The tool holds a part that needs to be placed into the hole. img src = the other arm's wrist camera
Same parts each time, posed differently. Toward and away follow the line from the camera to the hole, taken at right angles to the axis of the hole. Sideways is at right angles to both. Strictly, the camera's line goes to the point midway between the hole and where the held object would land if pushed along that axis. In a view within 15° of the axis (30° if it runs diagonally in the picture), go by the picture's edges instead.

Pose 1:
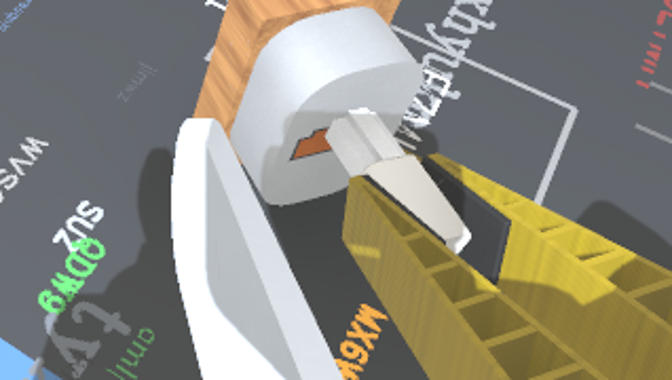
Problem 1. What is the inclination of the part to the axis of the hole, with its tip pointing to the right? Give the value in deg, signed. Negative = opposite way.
0

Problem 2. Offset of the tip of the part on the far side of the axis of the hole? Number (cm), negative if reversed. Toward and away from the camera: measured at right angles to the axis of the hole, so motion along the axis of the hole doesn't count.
-0.2

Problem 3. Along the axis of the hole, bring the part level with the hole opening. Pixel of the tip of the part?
(348, 122)

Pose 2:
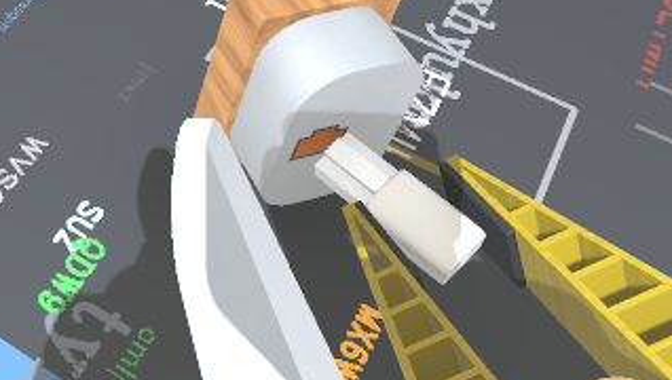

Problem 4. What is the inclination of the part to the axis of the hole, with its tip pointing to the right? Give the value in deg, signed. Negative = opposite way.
-18

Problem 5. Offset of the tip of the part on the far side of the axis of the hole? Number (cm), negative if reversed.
-0.2

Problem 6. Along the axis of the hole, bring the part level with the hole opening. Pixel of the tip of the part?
(321, 139)

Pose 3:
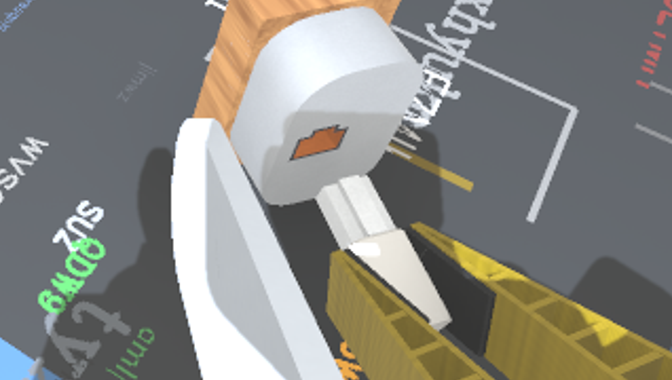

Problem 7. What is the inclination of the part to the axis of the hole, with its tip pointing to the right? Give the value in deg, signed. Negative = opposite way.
+5

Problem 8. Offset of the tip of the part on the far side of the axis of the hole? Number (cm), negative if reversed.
+0.2

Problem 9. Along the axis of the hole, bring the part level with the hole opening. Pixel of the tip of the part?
(317, 150)

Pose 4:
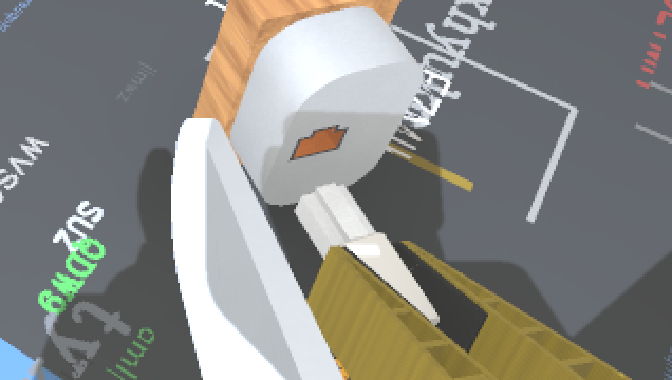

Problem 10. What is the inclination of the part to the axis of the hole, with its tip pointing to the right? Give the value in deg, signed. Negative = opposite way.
0

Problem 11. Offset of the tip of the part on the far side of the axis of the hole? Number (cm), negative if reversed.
+0.1

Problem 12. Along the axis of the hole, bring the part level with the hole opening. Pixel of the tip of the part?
(294, 159)

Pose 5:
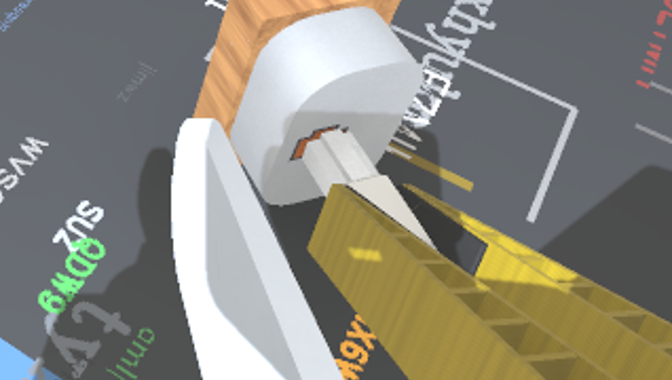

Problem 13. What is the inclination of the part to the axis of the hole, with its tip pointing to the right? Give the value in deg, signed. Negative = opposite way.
+1

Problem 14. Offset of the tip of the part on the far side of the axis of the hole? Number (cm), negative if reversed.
+0.1

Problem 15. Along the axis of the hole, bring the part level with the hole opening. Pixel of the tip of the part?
(324, 142)
